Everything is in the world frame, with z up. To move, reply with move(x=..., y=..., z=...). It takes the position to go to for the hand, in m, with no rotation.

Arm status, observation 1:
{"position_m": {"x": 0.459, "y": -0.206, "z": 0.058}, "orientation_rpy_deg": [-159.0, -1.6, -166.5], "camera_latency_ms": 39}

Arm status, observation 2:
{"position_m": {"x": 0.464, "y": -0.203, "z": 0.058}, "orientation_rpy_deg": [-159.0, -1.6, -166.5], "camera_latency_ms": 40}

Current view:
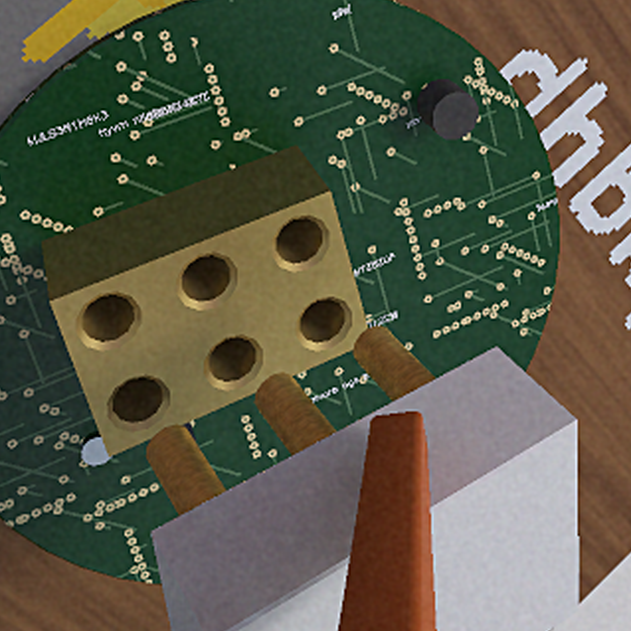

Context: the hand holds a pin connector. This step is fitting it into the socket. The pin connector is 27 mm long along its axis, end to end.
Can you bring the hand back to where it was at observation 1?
move(x=0.459, y=-0.206, z=0.058)
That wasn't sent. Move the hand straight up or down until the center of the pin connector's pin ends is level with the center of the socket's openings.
move(x=0.464, y=-0.203, z=0.039)
